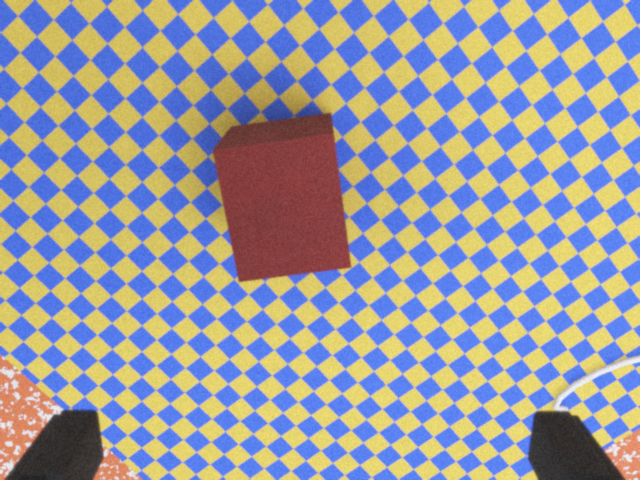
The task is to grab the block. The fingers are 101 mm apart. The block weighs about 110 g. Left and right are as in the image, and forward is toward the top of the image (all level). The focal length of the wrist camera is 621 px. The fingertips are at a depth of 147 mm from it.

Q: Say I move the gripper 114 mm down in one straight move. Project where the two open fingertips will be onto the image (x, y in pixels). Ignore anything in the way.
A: (193, 257) and (440, 258)

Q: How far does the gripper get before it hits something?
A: All the way

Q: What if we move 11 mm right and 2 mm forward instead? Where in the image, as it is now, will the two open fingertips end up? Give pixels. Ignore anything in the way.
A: (147, 427) and (576, 428)
